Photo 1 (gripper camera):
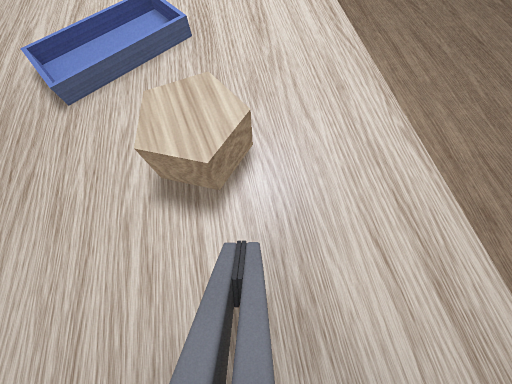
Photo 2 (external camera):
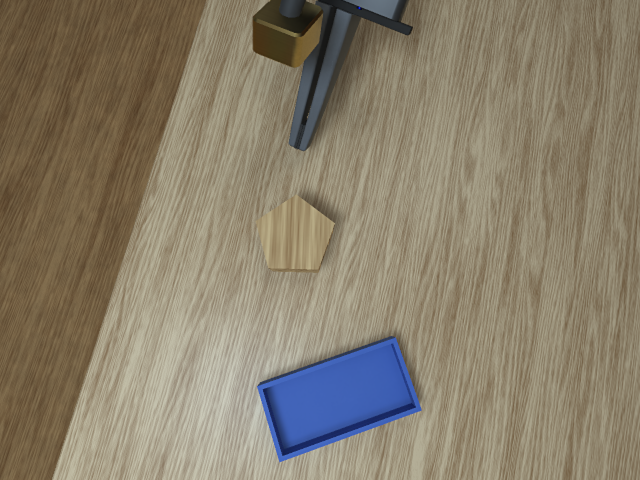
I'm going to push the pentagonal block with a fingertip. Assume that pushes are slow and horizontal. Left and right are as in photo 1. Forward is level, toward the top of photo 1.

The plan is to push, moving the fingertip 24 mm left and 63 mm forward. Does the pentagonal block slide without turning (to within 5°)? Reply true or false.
true
